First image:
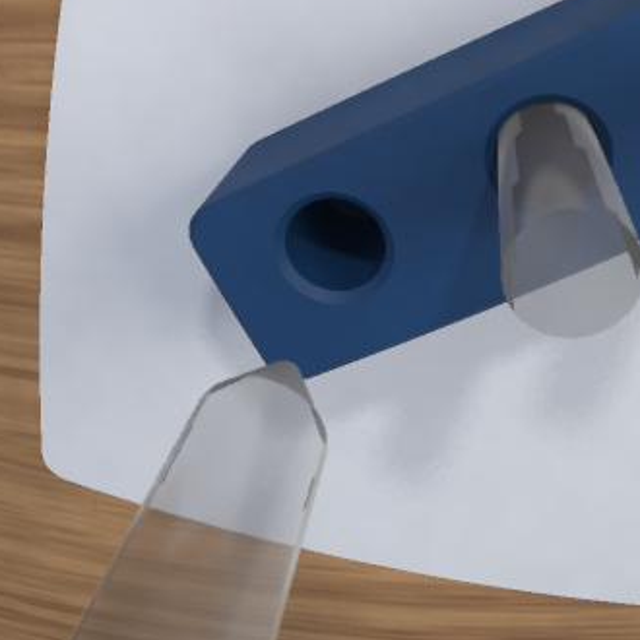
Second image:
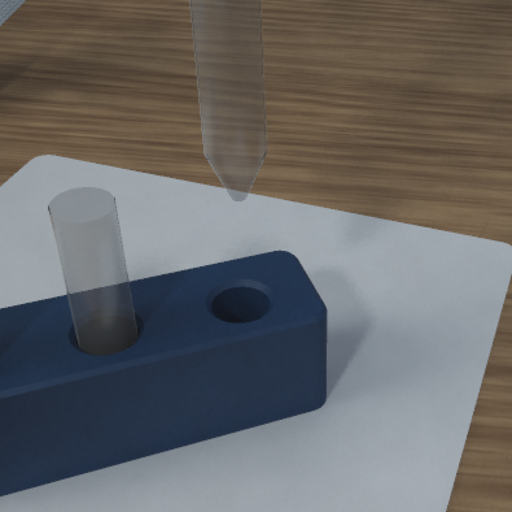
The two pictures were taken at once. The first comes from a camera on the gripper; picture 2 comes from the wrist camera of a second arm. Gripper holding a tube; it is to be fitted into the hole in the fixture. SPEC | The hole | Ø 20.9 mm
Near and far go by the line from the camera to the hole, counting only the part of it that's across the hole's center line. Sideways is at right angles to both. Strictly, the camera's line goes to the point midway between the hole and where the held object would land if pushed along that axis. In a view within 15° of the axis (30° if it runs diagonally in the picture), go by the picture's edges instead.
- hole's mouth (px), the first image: (333, 249)
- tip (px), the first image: (285, 373)
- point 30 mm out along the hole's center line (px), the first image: (305, 322)
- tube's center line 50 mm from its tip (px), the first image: (196, 590)
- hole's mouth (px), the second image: (240, 300)
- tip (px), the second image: (238, 197)
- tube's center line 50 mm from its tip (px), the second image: (229, 56)
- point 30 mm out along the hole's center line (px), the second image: (235, 231)
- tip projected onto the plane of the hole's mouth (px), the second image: (245, 295)
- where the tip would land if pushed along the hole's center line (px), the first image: (328, 262)
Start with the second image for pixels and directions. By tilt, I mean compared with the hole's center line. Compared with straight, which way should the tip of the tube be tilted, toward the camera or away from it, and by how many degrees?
Toward the camera, 2.3°
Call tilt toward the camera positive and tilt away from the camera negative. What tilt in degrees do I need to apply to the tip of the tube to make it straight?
+2.3°
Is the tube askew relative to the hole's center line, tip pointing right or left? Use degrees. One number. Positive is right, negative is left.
+0.2
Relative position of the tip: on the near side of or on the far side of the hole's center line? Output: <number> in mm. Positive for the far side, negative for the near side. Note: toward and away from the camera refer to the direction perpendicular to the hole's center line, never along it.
+2.6
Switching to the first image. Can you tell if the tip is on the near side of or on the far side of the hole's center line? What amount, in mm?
far side, 3.2 mm
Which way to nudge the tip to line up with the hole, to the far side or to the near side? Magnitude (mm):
near side, 3.2 mm
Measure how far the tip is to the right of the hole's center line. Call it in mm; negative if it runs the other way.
-0.1
